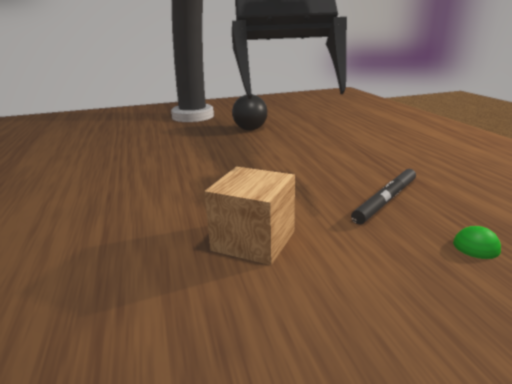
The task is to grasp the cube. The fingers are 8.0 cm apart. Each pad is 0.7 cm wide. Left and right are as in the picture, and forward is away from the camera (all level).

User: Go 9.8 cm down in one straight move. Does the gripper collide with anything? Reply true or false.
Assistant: true
